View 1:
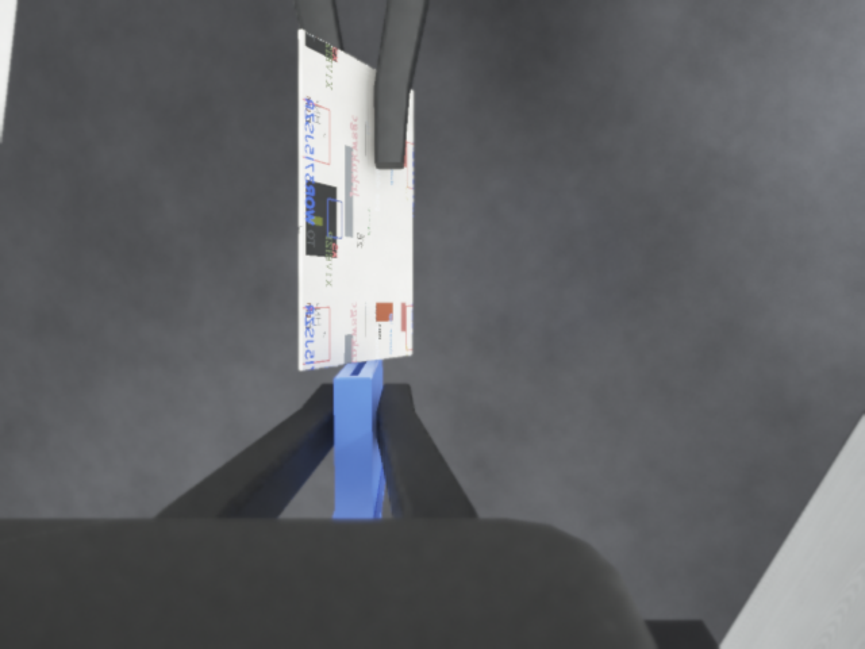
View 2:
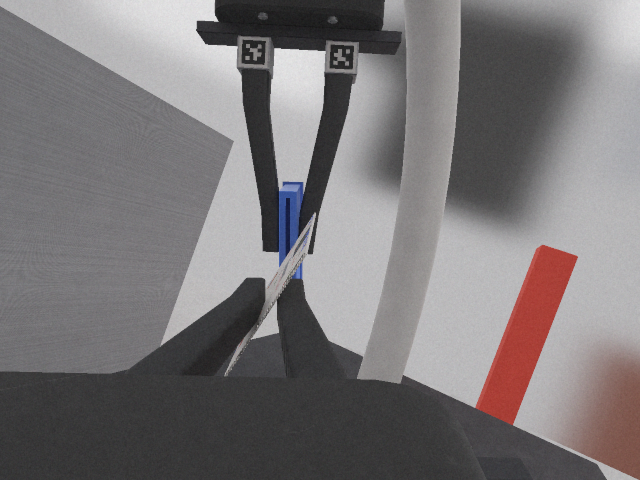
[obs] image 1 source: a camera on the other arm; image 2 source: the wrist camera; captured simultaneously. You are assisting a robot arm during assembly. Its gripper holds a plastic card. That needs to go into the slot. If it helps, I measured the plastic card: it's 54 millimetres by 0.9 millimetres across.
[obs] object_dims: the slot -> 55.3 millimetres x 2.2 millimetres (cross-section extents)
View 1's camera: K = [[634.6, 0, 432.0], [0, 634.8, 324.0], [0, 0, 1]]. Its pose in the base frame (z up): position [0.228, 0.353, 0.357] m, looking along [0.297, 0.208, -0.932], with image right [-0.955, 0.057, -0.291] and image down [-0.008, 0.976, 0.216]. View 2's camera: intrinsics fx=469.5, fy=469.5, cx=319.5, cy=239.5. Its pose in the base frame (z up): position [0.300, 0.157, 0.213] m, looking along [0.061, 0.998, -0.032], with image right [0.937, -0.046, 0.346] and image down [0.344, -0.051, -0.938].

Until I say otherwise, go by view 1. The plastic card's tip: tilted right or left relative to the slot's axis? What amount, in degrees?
left, 0.8°
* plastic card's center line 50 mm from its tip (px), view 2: (276, 285)
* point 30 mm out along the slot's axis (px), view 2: (282, 266)
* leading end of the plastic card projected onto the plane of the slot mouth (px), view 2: (287, 255)
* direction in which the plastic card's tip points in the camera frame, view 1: [-0.01, 1.00, 0.04]

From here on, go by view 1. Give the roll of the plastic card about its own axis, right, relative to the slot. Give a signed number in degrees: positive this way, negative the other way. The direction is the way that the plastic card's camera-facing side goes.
-31.6

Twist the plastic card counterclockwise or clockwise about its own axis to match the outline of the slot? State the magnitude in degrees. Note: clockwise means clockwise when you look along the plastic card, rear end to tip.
counterclockwise, 31.6°
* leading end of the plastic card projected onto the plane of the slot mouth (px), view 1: (362, 362)

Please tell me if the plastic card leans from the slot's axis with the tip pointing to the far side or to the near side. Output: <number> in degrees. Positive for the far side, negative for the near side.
0.0

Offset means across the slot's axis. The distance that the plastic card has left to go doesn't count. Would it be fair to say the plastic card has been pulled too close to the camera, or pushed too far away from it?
pushed

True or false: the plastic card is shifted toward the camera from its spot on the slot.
False
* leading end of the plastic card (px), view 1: (362, 361)

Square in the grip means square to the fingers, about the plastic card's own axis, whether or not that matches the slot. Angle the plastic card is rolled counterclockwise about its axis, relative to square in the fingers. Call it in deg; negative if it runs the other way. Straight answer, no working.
-31.6
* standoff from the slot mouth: 0.4 mm
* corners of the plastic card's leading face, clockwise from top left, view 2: (313, 214), (314, 215), (263, 295), (261, 295)
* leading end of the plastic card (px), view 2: (287, 256)
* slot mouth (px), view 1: (361, 363)
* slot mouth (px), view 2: (287, 251)
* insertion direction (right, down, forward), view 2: [0.01, -0.21, 0.98]

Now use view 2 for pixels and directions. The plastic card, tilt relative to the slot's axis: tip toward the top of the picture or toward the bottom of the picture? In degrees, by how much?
up, 0.1°

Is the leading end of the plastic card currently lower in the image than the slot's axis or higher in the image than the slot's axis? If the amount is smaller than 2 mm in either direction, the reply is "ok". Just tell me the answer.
lower

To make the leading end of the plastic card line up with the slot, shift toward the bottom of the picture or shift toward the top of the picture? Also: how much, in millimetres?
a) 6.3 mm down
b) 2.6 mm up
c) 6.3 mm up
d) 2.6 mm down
b
